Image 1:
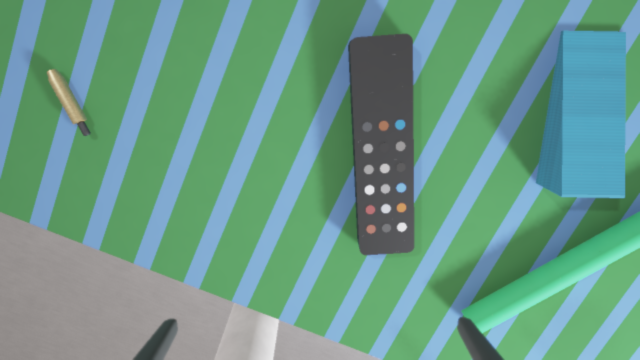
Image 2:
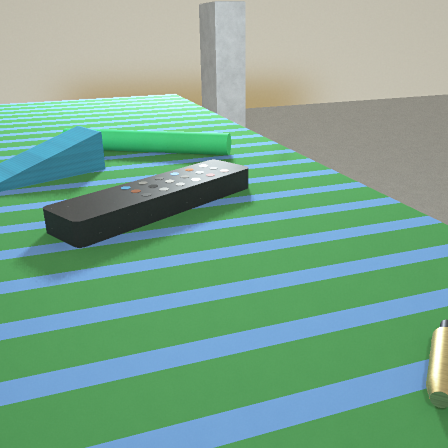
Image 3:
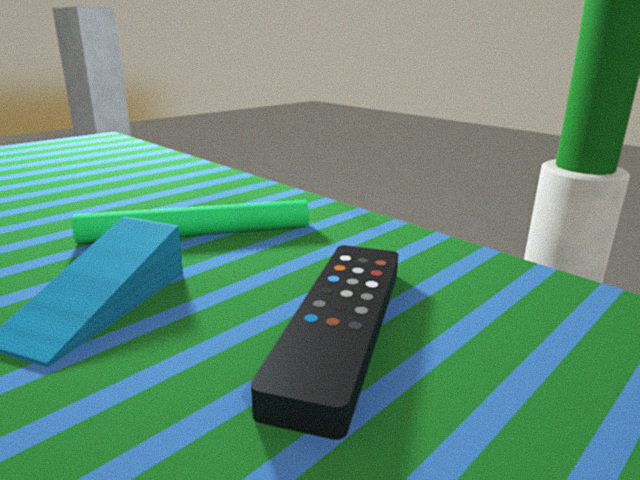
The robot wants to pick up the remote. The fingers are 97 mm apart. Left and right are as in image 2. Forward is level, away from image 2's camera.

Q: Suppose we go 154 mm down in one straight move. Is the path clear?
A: Yes.
